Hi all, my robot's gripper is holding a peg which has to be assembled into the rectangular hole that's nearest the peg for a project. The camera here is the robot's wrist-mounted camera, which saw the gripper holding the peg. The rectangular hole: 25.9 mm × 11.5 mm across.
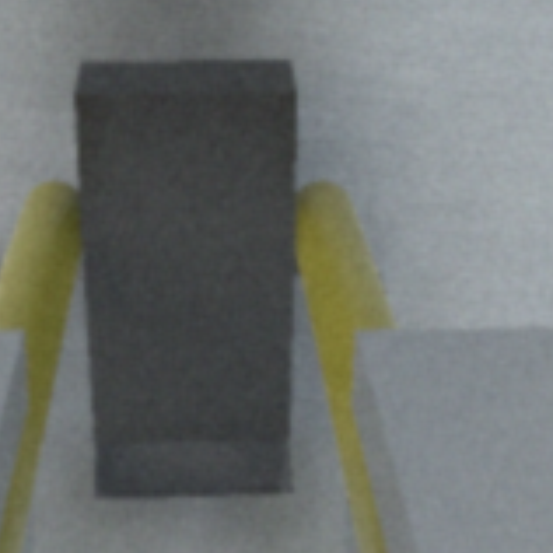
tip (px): [192, 417]
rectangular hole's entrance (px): [192, 459]
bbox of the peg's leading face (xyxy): [93, 393, 290, 442]
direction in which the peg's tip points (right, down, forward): [0.02, 0.92, 0.40]
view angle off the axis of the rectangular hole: 32 degrees
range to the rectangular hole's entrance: 18.5 cm
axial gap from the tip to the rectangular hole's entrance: 5.6 mm
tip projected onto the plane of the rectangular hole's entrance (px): [191, 440]
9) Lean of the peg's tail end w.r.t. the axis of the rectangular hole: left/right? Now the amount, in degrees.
left, 1 degree
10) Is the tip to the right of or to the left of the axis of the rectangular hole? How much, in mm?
left, 0.1 mm
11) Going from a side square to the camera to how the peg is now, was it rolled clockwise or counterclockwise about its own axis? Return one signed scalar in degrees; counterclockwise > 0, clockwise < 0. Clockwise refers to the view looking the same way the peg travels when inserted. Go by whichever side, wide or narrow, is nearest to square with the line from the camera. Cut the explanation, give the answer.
-1
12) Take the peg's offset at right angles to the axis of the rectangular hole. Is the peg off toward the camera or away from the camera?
away from the camera
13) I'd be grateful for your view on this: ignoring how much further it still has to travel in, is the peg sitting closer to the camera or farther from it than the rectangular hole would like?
farther
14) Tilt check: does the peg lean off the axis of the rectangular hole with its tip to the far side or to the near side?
near side
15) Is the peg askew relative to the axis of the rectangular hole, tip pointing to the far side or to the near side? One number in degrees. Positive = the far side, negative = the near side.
-21
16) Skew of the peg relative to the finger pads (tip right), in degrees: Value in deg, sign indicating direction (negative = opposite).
+1
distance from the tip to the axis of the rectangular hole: 3.0 mm
